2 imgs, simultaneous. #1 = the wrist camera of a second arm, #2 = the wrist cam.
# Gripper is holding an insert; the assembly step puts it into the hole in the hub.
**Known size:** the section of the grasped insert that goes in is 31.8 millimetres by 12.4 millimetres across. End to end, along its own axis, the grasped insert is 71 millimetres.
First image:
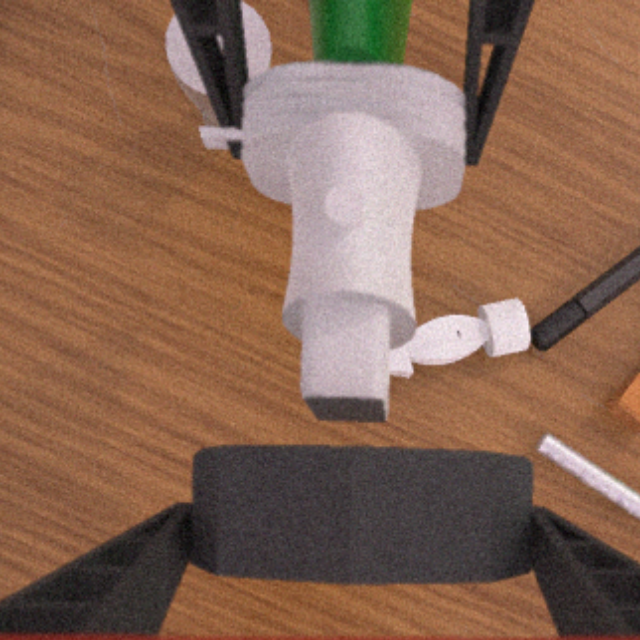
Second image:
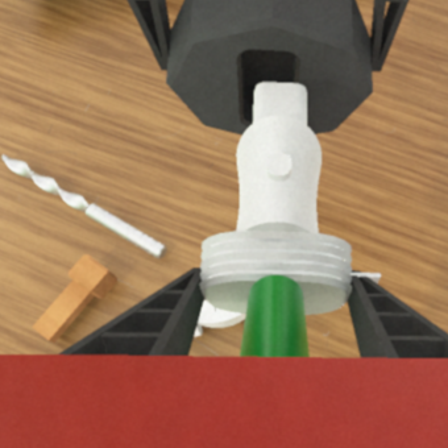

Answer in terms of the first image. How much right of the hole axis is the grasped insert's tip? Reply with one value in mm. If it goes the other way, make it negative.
-3

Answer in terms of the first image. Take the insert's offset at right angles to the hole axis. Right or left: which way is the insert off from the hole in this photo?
It's off to the left.

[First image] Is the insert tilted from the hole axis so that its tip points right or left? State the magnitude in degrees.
0°

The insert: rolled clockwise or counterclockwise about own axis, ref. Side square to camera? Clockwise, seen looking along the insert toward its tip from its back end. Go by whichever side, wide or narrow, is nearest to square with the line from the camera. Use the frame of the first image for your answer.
clockwise

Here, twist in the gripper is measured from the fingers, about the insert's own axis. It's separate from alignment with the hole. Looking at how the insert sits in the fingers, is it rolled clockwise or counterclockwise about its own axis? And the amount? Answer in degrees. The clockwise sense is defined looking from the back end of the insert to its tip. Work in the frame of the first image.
0°

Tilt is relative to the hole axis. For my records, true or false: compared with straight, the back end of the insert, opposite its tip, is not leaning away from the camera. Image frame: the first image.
False

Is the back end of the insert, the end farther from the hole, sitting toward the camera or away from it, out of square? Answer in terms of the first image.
Away from it

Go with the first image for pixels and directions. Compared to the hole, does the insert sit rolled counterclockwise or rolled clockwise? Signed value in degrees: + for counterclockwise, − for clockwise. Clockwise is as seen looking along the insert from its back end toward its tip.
1

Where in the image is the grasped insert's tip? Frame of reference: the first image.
[347, 410]

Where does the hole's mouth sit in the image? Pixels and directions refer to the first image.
[367, 452]

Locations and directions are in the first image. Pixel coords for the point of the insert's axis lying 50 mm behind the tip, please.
[357, 99]

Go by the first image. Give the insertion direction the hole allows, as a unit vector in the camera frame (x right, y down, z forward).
[-0.02, 1.00, -0.01]

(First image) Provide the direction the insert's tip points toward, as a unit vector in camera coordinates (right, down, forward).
[-0.03, 1.00, -0.06]

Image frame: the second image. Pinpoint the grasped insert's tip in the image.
[280, 115]

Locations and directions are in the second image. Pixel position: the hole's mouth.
[268, 93]

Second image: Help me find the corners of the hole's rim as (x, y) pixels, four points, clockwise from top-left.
[240, 51], [296, 54], [291, 127], [243, 125]

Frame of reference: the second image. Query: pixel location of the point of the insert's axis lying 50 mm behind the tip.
[275, 306]

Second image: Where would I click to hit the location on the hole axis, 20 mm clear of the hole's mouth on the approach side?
[266, 161]

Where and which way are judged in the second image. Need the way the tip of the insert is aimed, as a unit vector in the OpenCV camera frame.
[0.00, -0.95, 0.31]

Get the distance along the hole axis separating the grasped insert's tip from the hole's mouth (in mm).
6 mm

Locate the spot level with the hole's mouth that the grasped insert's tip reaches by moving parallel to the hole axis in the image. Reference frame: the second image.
[280, 93]

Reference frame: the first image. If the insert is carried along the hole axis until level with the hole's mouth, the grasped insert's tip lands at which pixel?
[346, 451]
